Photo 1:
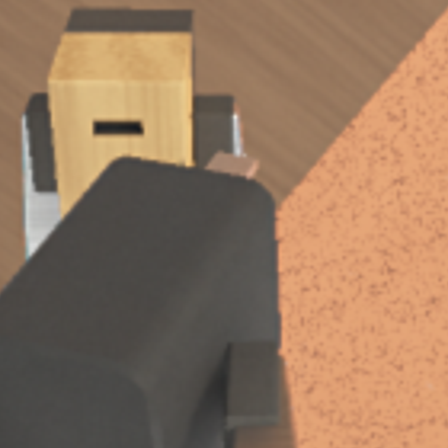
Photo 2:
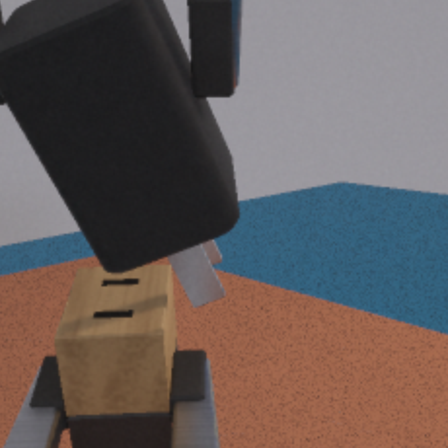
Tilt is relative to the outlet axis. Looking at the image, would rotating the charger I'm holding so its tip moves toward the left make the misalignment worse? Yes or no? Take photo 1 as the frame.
No
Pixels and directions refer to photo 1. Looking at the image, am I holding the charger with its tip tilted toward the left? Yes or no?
No
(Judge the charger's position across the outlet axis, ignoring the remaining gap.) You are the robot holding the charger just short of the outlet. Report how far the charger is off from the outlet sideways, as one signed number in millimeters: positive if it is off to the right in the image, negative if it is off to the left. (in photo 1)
+18 mm
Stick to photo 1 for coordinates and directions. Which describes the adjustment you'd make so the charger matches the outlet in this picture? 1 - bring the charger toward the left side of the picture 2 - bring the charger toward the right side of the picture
1
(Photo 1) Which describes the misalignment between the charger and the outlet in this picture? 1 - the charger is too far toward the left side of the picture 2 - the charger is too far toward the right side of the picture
2
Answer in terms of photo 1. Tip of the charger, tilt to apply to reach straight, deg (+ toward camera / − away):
-8°
